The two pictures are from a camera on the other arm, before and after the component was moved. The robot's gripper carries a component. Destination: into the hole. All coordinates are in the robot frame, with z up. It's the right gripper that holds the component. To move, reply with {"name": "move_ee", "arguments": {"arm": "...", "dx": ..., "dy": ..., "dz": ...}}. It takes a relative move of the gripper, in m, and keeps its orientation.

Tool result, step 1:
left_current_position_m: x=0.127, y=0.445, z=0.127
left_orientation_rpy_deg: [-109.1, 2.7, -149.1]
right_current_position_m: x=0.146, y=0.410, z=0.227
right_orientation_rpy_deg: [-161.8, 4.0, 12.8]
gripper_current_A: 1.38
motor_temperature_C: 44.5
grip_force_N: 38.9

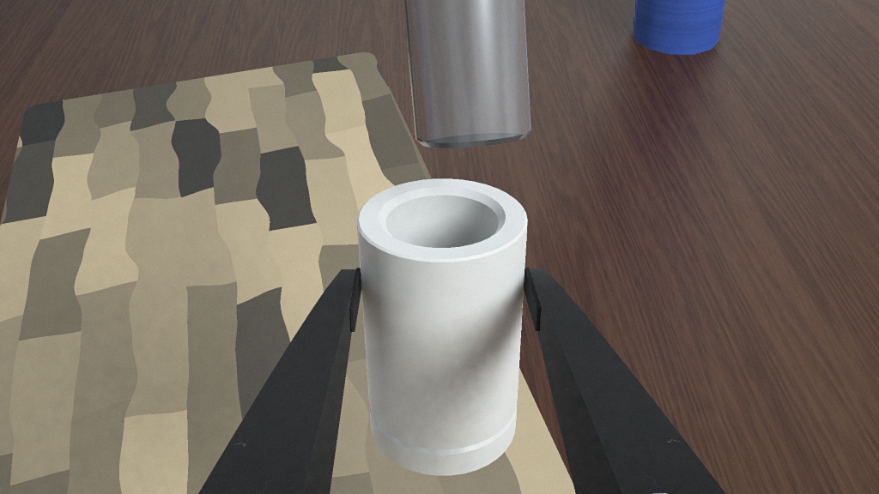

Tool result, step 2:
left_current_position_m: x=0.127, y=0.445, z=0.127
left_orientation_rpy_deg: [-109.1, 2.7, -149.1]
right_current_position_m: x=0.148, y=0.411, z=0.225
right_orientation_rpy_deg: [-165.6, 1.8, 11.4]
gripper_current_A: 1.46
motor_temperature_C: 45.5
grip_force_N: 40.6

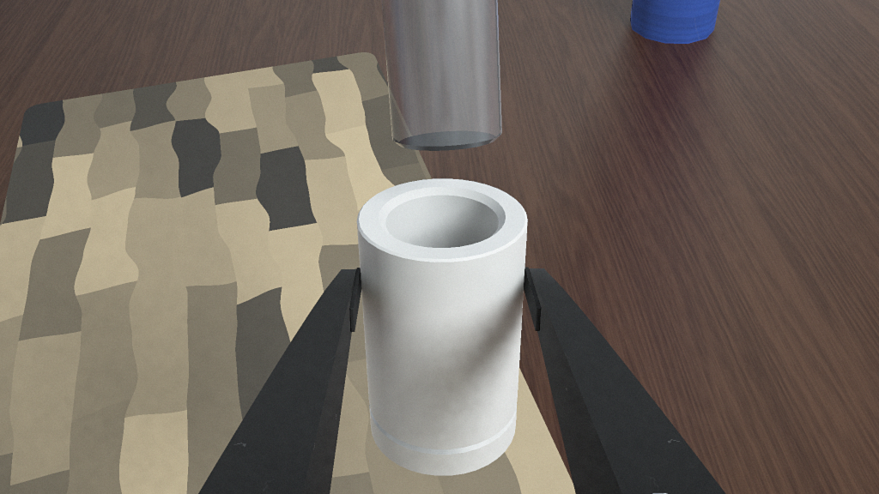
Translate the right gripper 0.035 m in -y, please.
{"name": "move_ee", "arguments": {"arm": "right", "dx": 0.000, "dy": -0.035, "dz": 0.000}}
